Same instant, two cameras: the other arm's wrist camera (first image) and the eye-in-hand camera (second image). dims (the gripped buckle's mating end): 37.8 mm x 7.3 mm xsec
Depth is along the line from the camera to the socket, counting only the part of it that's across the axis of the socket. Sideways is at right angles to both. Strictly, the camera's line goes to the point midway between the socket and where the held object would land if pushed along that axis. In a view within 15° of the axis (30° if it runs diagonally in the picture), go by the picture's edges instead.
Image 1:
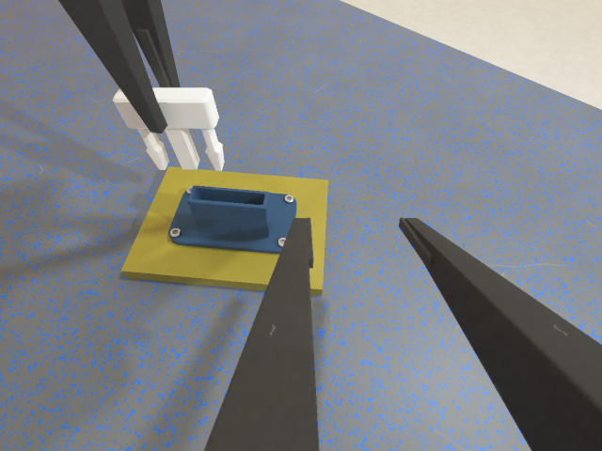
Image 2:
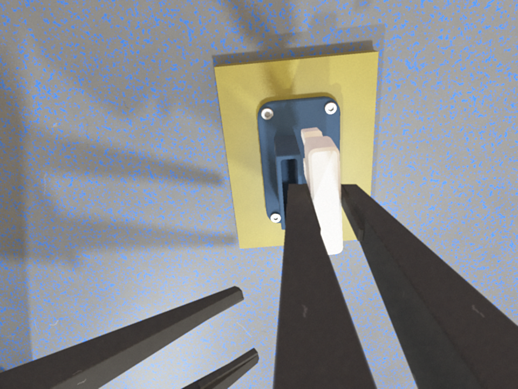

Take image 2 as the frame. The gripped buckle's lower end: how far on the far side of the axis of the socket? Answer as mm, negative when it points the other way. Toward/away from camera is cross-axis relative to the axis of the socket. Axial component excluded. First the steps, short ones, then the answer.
Image 2: leading end at (311, 164), socket at (290, 194)
Image 1: leading end at (191, 165), socket at (228, 196)
Let g be the gap along the axis, d the offset away from image 2's camera, and s the offset to the right in image 2
s ≈ 13.0 mm
In image 2 it looks -11.6 mm out along the axis: 0.47 g + 0.88 d - 0.06 s = -11.6
In image 1 it looks 19.9 mm out along the axis: 0.66 g - 0.16 d + 0.73 s = 19.9
Solving: g = 11.3 mm, d = -18.3 mm
=> -18.3
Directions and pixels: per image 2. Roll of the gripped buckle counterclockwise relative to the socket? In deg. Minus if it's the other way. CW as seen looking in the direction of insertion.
2
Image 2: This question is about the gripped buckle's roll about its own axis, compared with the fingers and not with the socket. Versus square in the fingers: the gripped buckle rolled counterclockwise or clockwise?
counterclockwise
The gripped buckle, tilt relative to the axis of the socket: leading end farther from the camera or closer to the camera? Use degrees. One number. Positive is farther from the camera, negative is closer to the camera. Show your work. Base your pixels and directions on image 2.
If it were straight, the gripped buckle would be seen about 25° from end-on
It's seen about 21° from end-on
Its rear end leans 25 - 21 = 4° closer to the camera, so its leading end points farther from the camera
=> 4
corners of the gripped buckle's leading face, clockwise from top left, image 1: (162, 160), (224, 161), (221, 170), (158, 169)
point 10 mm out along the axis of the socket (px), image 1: (225, 183)
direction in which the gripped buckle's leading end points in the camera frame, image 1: [0.03, 0.58, 0.81]
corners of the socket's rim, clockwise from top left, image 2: (280, 159), (297, 158), (300, 225), (285, 227)
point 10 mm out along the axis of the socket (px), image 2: (292, 204)
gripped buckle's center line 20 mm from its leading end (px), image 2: (318, 181)
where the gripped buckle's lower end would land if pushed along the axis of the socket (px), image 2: (308, 155)
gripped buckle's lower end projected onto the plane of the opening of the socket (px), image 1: (196, 180)
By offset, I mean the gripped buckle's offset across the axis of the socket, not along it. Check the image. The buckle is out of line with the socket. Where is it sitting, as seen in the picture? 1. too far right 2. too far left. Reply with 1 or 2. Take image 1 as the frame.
2
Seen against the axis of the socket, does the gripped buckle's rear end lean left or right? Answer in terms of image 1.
left
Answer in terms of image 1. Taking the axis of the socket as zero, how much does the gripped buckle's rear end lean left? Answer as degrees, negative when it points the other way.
3
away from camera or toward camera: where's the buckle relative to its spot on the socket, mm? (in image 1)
away from camera, 17.4 mm
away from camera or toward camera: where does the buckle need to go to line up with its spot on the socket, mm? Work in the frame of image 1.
toward camera, 17.4 mm
